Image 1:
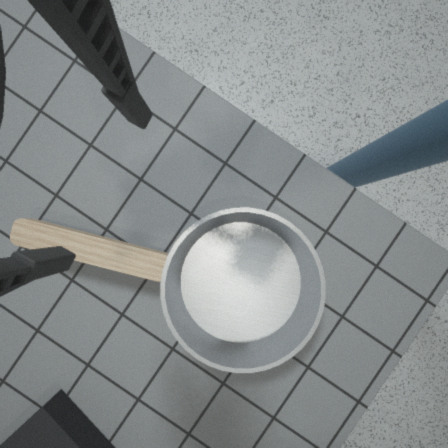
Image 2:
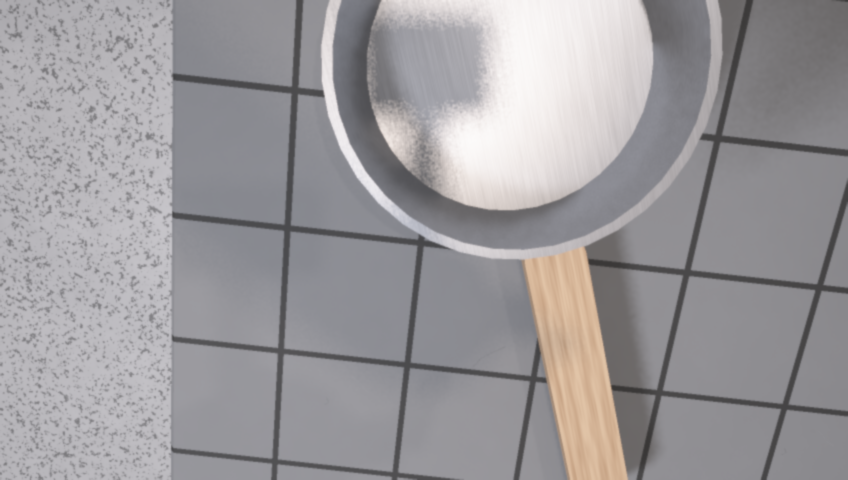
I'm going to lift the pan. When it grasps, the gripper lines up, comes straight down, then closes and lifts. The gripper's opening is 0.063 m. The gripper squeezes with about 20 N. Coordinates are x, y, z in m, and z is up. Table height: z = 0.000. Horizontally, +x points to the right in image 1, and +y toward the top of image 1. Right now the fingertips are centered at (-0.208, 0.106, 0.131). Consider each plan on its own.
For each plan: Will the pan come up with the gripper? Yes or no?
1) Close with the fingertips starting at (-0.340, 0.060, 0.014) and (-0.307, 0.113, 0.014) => No
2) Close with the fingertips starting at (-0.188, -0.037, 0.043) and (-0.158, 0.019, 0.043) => No
